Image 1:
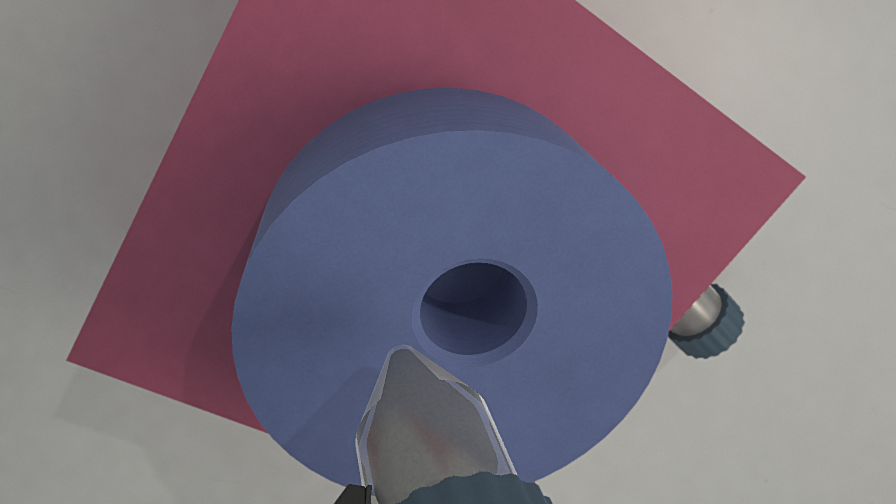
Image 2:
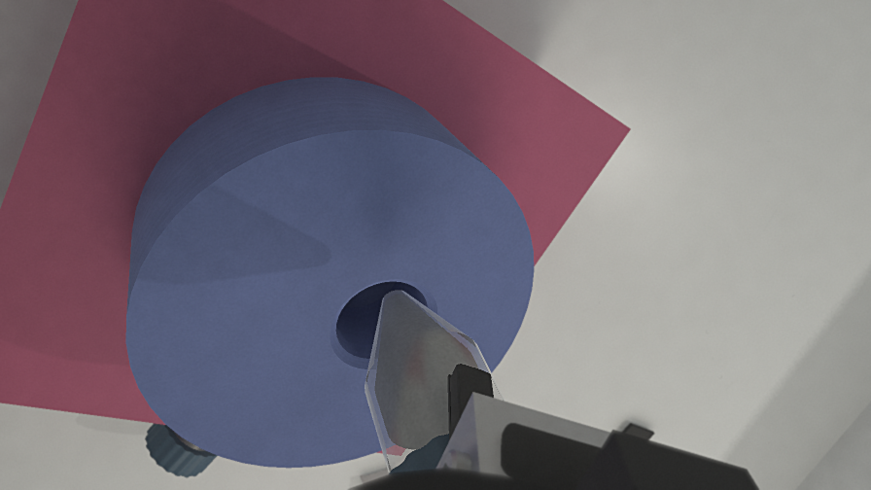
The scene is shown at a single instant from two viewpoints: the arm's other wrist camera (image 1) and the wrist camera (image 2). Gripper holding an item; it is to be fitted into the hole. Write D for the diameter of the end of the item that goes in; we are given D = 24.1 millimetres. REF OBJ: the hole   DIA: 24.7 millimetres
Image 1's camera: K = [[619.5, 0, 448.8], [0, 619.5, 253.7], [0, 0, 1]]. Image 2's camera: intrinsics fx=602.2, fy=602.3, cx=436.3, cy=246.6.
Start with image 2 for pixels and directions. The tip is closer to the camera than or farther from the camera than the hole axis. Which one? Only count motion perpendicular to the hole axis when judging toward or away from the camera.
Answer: closer
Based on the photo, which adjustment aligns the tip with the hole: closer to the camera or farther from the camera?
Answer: farther
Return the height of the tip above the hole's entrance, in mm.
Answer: 12.1 mm
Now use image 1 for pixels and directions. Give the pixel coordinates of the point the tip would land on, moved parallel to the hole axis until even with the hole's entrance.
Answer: (397, 323)
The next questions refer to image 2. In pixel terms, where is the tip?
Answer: (395, 300)
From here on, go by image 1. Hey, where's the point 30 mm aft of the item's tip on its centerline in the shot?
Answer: (435, 470)
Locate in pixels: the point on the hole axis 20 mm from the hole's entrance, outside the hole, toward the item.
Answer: (492, 370)
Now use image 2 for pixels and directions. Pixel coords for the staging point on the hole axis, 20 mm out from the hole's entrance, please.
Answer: (411, 379)
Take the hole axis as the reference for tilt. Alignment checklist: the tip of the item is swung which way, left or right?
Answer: right
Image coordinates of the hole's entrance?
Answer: (385, 326)
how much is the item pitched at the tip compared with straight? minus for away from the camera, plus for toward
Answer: +6°
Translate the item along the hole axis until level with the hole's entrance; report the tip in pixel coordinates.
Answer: (379, 271)
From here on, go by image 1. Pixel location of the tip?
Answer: (401, 356)
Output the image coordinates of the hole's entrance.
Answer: (475, 315)
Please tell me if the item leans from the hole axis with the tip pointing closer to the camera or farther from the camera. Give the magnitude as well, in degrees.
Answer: closer, 4 degrees
